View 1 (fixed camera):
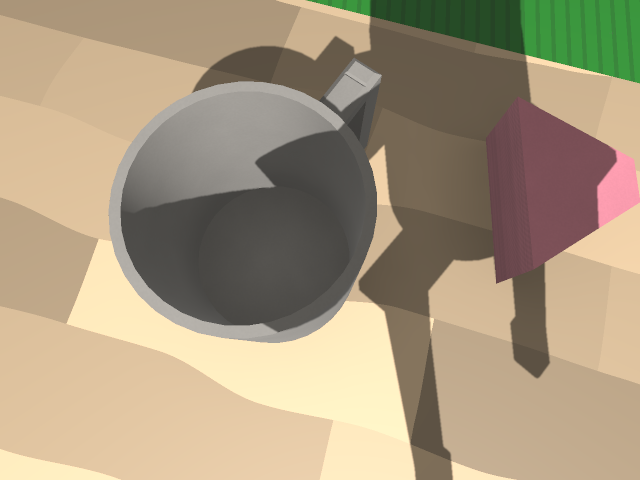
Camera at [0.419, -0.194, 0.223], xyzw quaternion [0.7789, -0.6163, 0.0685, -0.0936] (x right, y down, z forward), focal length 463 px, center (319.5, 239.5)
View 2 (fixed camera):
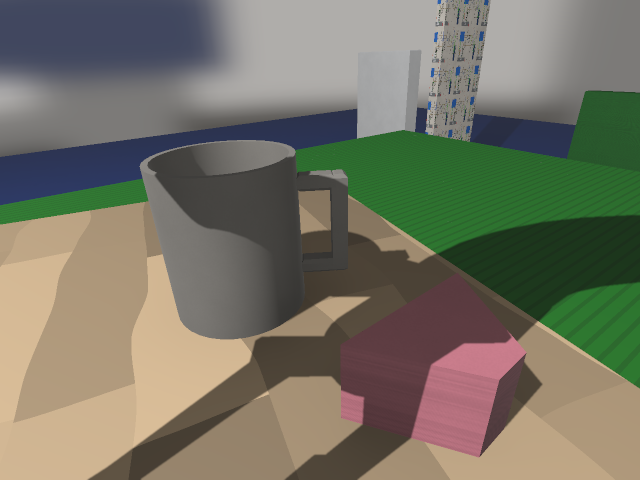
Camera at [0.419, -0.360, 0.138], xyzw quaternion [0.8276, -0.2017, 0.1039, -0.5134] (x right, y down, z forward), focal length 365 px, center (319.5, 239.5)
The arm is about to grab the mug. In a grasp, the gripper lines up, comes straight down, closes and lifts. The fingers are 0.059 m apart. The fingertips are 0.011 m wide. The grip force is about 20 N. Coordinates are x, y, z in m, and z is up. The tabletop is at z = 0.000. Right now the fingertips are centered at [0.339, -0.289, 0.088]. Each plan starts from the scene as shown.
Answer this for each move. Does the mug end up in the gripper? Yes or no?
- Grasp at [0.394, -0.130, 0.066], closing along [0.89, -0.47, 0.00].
No
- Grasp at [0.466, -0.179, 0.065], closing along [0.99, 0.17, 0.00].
No
